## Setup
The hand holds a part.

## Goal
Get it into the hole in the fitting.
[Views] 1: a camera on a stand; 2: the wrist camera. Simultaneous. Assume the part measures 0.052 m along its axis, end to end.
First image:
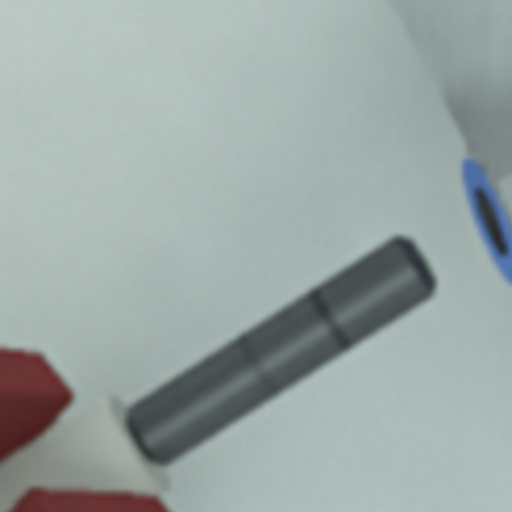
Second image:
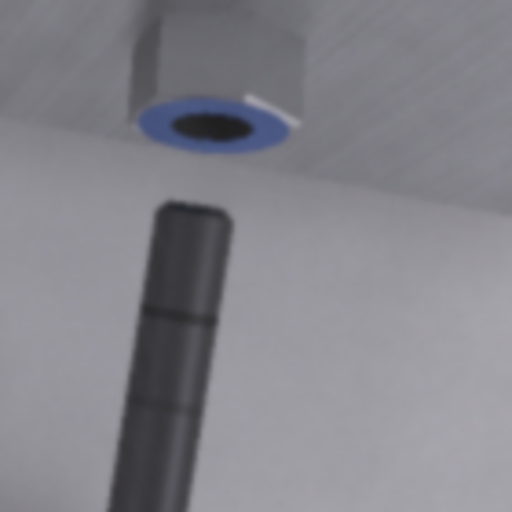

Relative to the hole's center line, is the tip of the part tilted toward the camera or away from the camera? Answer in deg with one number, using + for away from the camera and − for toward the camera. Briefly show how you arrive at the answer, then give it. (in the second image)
If it were straight, the part would be seen about 70° from end-on
It's seen about 89° from end-on
Its back end leans 89 - 70 = 19° away from the camera, so its tip points toward the camera
Final answer: -19

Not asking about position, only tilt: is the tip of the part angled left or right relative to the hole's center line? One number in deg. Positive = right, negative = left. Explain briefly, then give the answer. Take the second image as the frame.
Tip at (196, 204)
20 mm back along its center line: (158, 437)
If it were straight, that would be at (180, 436)
The difference has a component of 22.2 px left
At about 13.06 px/mm, that's 22.2 / 13.06 = 1.7 mm
Its back end leans asin(1.7 / 20) = 5° that way, so its tip points right
Final answer: 5

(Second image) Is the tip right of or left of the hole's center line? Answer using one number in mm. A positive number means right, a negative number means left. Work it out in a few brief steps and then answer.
Tip at (196, 204), hole at (211, 127)
Gap along the axis ≈ 6.4 mm
Pushed straight in, it lands at (201, 134)
Its miss has a component of 10.3 px left
Scale that way ≈ 12.64 px/mm
Offset = 10.3 / 12.64 = 0.8 mm
Final answer: -0.8

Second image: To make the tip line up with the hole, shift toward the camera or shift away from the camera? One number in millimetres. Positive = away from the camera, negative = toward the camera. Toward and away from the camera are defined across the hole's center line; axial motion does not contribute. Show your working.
The second image: tip at (196, 204), hole at (211, 127)
The first image: tip at (424, 259), hole at (491, 222)
Let g be the gap along the axis, d the offset away from the second image's camera, and s the offset to the right in the second image
s ≈ -0.8 mm
In the second image it looks 6.6 mm out along the axis: 0.92 g + 0.38 d = 6.6
In the first image it looks 0.7 mm across the axis (down is positive): 0.72 d + 0.7 s = 0.7
Solving: g = 6.5 mm, d = 1.7 mm
Final answer: -1.7

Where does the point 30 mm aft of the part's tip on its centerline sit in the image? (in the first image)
(139, 441)

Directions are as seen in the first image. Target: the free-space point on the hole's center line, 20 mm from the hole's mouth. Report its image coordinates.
(281, 310)

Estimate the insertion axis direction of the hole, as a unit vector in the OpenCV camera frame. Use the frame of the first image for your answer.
[0.91, -0.40, 0.14]

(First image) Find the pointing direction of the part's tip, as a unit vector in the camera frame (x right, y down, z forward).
[0.84, -0.51, -0.16]

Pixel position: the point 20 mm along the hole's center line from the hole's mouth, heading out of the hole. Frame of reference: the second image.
(196, 355)

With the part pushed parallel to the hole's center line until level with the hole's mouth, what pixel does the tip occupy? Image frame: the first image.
(490, 231)

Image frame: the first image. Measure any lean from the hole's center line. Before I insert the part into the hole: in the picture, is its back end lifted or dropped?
Dropped

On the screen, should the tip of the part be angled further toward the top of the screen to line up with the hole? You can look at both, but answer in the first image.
No

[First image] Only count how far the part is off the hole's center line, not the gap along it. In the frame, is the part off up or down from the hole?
down

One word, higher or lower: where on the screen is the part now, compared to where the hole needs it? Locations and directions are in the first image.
lower
